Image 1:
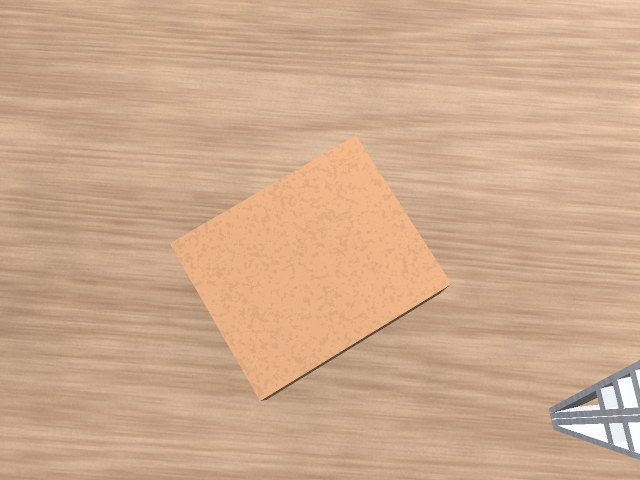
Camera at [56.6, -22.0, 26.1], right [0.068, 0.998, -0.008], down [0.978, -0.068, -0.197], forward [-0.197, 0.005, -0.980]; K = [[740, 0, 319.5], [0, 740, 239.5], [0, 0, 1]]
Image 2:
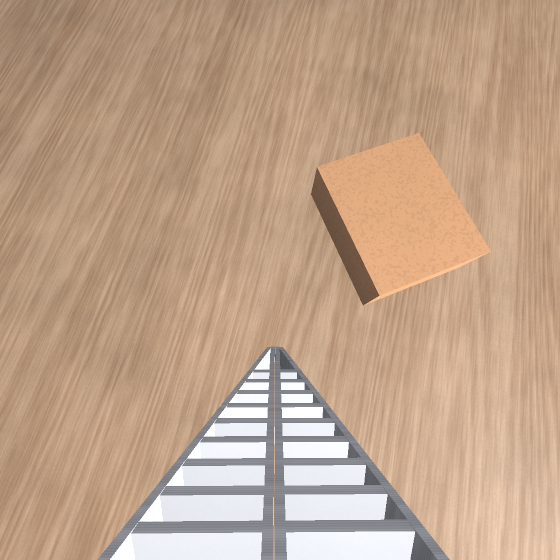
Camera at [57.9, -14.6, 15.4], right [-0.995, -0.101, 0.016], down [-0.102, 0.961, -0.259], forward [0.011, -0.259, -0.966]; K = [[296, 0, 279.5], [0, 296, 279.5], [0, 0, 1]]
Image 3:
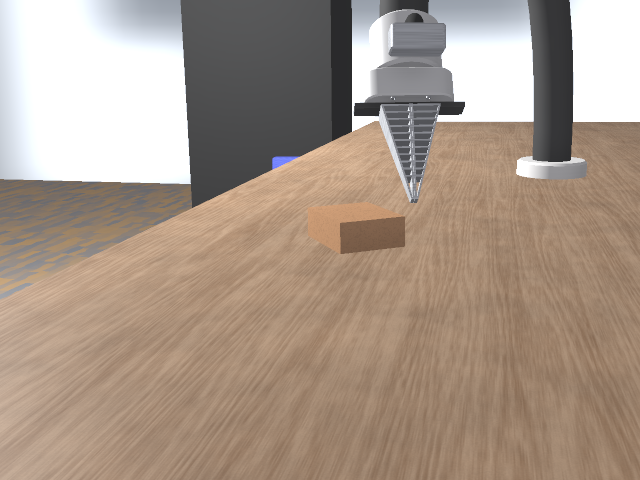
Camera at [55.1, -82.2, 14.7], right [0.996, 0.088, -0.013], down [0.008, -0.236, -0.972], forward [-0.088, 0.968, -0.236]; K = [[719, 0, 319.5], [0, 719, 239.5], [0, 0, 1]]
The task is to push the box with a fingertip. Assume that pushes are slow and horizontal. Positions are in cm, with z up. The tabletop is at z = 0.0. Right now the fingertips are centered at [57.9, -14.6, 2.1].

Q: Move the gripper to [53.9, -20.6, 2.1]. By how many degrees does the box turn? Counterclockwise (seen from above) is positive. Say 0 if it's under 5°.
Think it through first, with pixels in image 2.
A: The push goes from [274, 357] to [370, 240].
In image 2, it goes mostly up.
The center of mass is at [390, 219]. Projected to the push's height, it's at [397, 212].
The push's line passes through the center of mass.
Pushing up, through the center of mass, slides it with almost no turn.
Answer: 0

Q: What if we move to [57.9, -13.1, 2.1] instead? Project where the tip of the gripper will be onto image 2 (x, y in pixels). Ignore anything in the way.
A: [271, 395]

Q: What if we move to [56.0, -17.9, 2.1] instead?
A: [322, 290]

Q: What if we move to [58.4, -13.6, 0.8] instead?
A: [263, 380]
